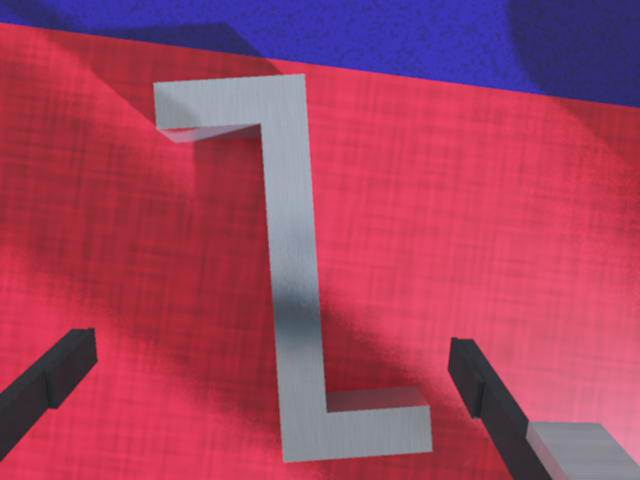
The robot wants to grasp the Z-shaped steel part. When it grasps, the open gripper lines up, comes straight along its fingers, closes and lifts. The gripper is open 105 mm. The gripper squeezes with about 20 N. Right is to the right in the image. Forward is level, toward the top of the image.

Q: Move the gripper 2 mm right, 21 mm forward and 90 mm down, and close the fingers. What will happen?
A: It's held firmly, and lifts cleanly.

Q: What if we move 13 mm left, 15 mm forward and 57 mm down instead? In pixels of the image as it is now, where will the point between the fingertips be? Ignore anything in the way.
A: [252, 282]

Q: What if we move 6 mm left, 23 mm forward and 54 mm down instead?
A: [269, 263]

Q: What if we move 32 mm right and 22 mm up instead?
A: [394, 367]
